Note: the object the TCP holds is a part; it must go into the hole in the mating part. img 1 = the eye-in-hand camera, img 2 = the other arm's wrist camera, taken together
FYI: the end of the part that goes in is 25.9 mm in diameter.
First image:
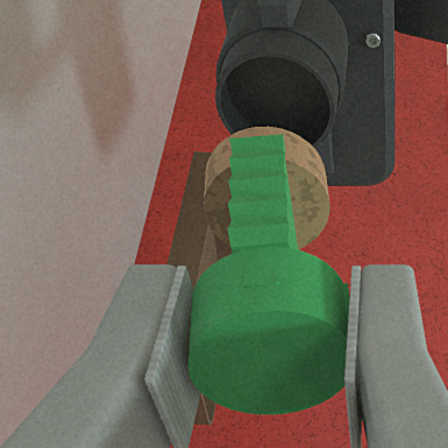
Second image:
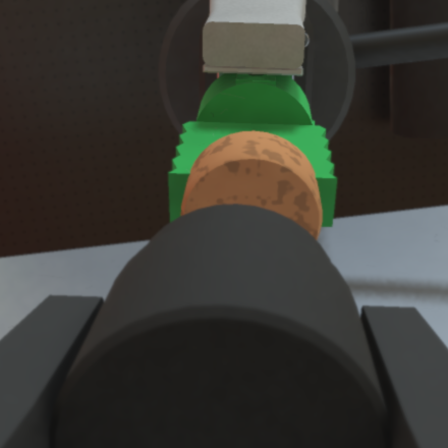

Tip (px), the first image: x=266, y=175
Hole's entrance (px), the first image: x=275, y=107
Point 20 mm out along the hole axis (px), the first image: x=265, y=154
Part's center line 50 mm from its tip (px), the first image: x=272, y=348
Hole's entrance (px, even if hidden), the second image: x=234, y=303
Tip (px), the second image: x=251, y=222
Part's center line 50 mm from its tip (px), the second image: x=254, y=127
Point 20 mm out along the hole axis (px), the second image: x=239, y=250
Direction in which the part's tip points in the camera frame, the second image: [-0.01, 0.52, -0.86]
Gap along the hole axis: 30.1 mm
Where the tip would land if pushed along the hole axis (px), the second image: x=247, y=293
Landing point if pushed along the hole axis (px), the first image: x=281, y=101
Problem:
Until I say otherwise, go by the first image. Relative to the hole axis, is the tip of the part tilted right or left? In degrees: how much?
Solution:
Left, 8°
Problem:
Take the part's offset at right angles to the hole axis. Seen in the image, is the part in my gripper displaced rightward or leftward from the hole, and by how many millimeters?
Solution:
Rightward, 1.0 mm
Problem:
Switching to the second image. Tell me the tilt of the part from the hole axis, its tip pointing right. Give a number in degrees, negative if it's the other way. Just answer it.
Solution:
1
